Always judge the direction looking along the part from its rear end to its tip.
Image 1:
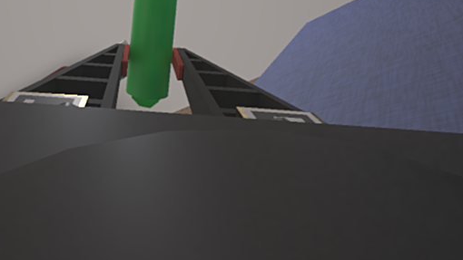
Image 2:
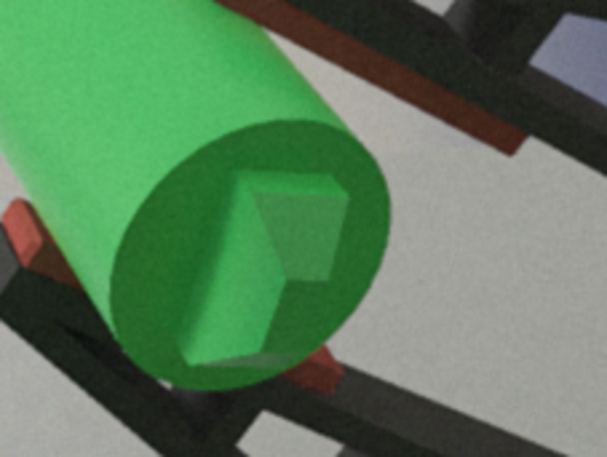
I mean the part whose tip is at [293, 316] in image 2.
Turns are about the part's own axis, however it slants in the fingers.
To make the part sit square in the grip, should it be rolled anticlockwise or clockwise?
Anticlockwise
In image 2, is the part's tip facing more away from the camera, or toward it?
Toward
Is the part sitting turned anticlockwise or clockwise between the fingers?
Clockwise
